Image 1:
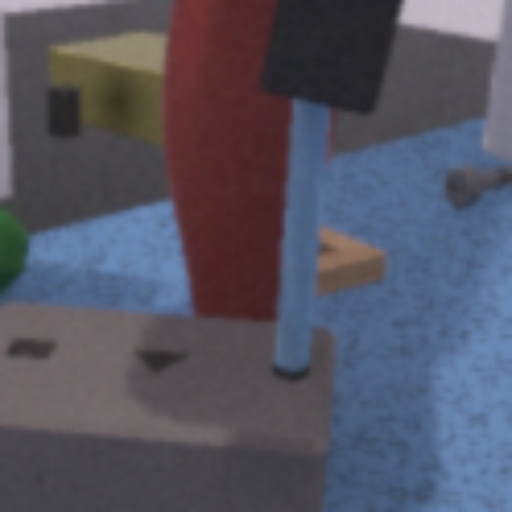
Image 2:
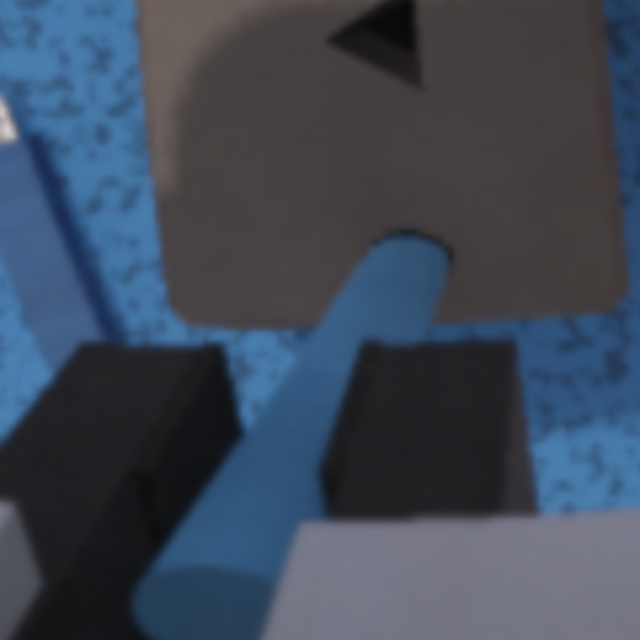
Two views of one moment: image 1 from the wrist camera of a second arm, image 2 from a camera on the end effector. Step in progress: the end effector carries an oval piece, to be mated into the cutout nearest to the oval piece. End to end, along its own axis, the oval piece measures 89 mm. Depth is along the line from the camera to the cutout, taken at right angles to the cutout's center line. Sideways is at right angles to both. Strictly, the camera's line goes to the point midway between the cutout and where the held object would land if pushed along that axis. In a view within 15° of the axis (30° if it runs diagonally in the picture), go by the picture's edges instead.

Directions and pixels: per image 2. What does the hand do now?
It's lined up and straight, so guide it straight in.

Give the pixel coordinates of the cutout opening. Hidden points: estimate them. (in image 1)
[291, 370]

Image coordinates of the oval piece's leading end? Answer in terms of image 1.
[292, 360]

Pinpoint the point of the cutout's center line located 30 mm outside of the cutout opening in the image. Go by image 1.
[301, 240]

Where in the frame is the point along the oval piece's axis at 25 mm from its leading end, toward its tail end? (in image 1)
[300, 252]

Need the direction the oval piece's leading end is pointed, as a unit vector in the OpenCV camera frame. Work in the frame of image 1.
[-0.03, 0.87, 0.49]

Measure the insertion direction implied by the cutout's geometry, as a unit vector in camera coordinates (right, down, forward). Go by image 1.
[-0.03, 0.87, 0.50]

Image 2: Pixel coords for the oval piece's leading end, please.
[406, 264]

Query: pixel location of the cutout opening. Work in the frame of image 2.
[408, 260]

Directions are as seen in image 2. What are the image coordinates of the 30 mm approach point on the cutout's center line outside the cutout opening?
[370, 328]

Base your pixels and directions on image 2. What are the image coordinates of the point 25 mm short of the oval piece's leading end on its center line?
[377, 321]

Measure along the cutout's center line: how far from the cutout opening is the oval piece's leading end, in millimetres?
2 mm

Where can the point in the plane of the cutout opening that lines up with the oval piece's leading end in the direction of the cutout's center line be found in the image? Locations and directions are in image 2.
[409, 260]

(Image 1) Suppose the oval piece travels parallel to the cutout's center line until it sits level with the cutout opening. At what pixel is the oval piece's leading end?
[291, 369]
